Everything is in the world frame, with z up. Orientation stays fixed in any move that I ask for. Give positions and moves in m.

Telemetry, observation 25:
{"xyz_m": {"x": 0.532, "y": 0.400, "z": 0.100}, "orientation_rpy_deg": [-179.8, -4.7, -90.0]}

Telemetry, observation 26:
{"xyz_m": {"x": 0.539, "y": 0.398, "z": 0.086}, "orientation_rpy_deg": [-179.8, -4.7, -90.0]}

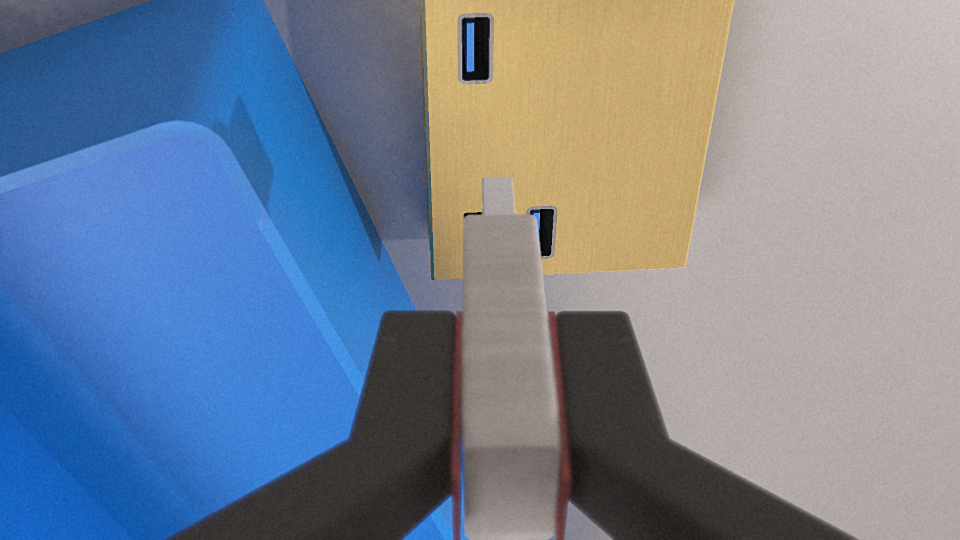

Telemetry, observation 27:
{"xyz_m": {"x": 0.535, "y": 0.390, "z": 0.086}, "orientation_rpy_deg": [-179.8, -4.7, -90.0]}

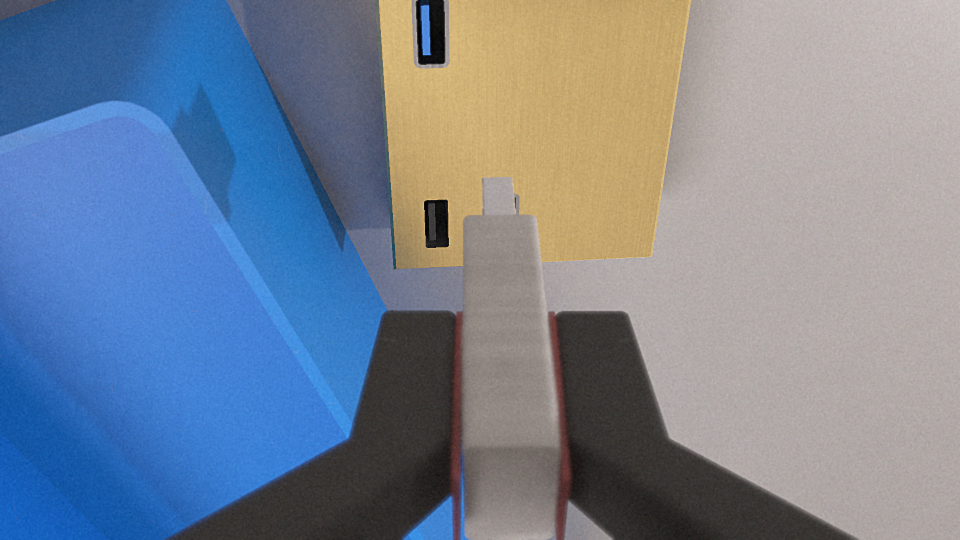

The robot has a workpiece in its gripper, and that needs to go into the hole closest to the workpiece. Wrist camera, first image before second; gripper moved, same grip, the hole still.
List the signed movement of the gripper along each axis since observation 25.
{"x": 0.003, "y": -0.010, "z": -0.014}

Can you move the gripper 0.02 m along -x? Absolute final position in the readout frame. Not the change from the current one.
{"x": 0.515, "y": 0.390, "z": 0.086}

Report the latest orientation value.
[-179.8, -4.7, -90.0]
